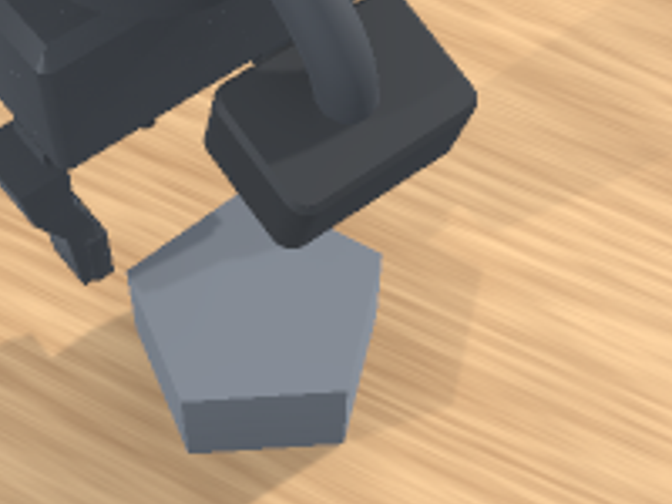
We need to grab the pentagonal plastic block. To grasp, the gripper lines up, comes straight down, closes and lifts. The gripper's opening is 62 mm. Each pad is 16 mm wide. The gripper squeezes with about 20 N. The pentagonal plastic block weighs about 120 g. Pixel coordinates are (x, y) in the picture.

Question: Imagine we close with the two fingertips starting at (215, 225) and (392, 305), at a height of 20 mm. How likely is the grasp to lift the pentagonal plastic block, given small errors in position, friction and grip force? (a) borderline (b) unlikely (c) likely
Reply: c
